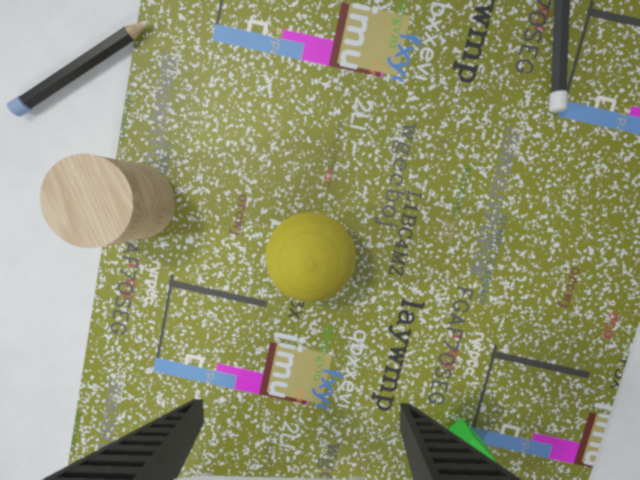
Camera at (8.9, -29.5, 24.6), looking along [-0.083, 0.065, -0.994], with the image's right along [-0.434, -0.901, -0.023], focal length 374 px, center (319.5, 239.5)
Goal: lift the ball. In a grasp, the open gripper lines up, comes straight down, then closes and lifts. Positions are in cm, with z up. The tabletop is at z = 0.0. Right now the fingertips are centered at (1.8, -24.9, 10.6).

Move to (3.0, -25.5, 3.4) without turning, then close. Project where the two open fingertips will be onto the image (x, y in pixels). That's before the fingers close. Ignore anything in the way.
(244, 321) and (377, 323)

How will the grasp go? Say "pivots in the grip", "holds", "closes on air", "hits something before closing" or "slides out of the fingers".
closes on air

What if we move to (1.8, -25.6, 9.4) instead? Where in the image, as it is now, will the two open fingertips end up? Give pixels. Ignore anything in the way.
(228, 389) and (410, 393)
